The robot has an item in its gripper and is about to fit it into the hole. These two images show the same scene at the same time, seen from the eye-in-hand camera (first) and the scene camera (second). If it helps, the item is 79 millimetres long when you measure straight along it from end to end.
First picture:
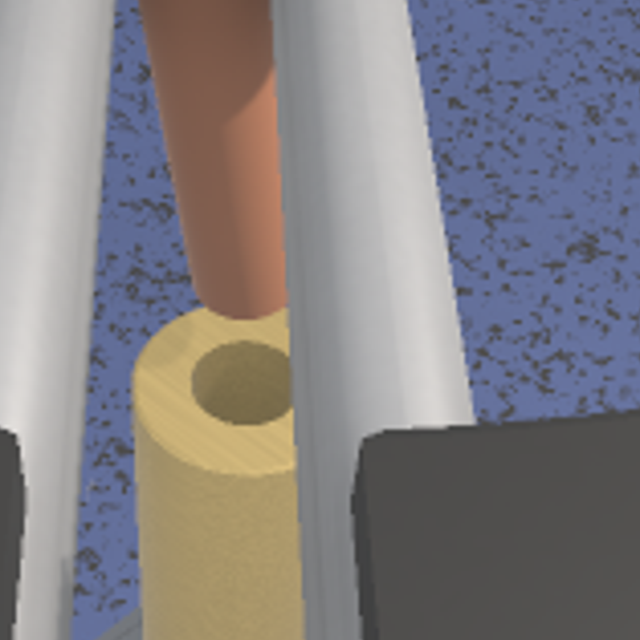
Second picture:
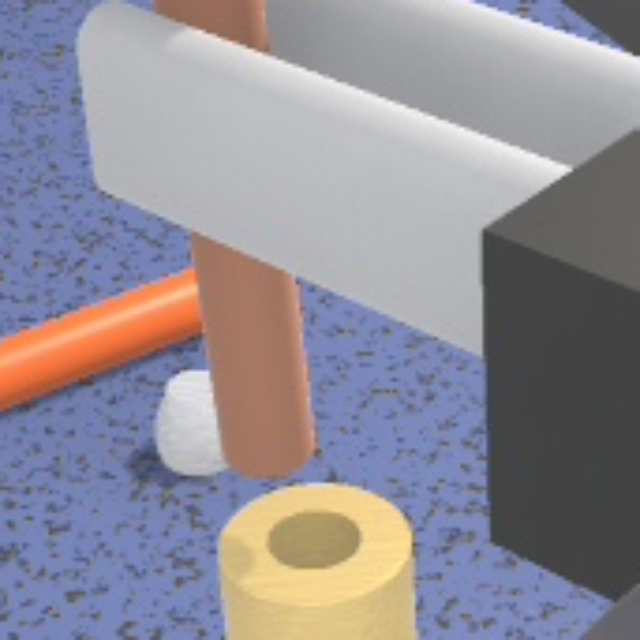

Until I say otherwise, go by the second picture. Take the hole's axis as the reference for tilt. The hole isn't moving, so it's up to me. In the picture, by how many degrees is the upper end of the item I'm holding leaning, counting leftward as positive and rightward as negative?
2°

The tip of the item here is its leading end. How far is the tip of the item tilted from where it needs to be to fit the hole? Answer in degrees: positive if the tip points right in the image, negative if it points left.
+2°

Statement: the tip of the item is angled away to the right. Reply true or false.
true

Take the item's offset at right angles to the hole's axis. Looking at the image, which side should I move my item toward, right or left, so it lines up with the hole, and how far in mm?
Right, 3.6 mm

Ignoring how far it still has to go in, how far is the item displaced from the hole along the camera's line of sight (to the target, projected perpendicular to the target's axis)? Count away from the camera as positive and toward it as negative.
+3.8 mm

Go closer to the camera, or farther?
Closer.

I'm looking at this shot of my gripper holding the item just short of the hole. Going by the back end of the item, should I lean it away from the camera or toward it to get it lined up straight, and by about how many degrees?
Away from the camera, 7°
